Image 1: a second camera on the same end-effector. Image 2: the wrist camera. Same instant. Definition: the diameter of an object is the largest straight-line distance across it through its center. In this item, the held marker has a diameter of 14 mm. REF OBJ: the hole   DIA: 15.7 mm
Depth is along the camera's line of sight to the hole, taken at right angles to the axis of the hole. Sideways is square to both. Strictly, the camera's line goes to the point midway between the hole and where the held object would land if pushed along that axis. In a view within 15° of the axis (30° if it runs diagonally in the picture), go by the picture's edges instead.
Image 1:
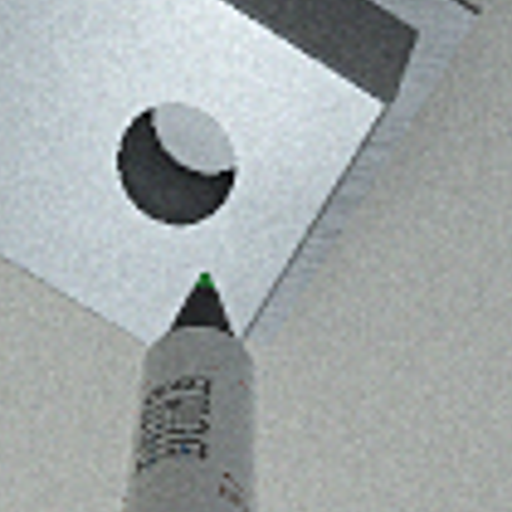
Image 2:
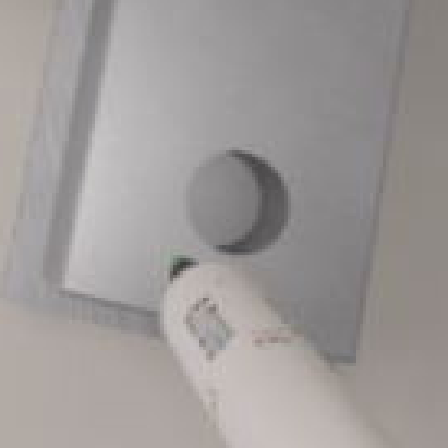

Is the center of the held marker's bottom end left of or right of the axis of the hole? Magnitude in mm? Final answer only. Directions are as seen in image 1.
10.3 mm right
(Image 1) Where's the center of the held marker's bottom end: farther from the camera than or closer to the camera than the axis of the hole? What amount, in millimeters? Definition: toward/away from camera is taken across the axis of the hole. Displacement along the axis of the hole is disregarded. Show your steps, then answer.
Leading end at [205, 276], hole at [176, 165]
Gap along the axis ≈ 5.4 mm
Pushed straight in, it lands at [213, 261]
Its miss has a component of 62.2 px farther from the camera
Scale that way ≈ 7.43 px/mm
Offset = 62.2 / 7.43 = 8.4 mm
Answer: 8.4 mm farther
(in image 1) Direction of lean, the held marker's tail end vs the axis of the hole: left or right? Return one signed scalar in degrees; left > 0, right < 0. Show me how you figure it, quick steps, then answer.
Leading end at [205, 276]
50 mm back along its center line: [190, 465]
If it were straight, that would be at [117, 447]
The difference has a component of 72.6 px right
At about 9.28 px/mm, that's 72.6 / 9.28 = 7.8 mm
Its tail end leans asin(7.8 / 50) = 9° that way, so its leading end points left
Answer: -9
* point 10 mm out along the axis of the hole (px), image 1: [160, 191]
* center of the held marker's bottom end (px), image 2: [176, 260]
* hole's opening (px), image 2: [237, 202]
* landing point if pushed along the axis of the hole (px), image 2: [170, 257]
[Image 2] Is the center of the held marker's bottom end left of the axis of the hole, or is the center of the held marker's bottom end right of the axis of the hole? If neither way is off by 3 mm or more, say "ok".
left
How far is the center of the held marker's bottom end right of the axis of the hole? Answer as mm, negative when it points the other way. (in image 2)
-10.5
